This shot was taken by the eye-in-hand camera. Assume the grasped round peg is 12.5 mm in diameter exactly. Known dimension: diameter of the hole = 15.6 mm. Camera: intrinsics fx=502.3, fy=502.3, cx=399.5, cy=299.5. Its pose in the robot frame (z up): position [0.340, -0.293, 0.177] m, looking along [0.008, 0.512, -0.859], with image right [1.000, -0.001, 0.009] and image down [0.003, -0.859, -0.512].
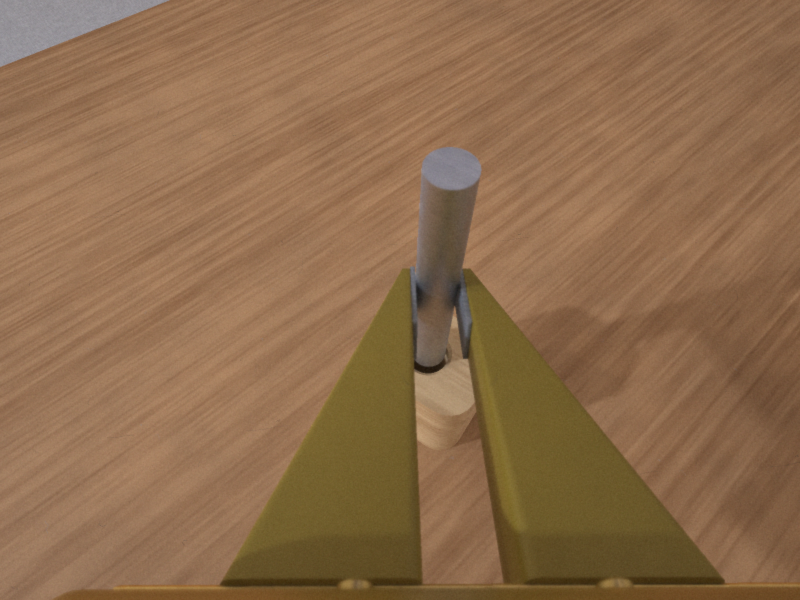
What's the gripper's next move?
It's lined up and straight, so guide it straight in.
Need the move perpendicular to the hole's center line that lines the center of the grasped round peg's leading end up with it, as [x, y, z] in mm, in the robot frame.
[-0.2, 0.0, 0.0]
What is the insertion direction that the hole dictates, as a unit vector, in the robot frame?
[0.00, 0.00, -1.00]
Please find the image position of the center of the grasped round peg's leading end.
x=428, y=350
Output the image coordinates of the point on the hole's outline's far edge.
x=430, y=333
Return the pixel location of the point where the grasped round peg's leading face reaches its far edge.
x=430, y=335
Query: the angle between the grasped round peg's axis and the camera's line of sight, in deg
25.3 deg
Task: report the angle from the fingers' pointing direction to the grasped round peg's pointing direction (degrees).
68.0 deg
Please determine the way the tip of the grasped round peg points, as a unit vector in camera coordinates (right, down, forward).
[-0.01, 0.51, 0.86]
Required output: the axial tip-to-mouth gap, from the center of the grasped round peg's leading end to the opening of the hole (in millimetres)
1 mm
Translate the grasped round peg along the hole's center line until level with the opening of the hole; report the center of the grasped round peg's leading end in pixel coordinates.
x=428, y=352
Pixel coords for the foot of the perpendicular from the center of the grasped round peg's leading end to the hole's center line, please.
x=427, y=350
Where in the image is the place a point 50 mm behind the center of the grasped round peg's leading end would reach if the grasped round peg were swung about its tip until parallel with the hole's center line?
x=438, y=274
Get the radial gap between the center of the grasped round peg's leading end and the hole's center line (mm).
0 mm
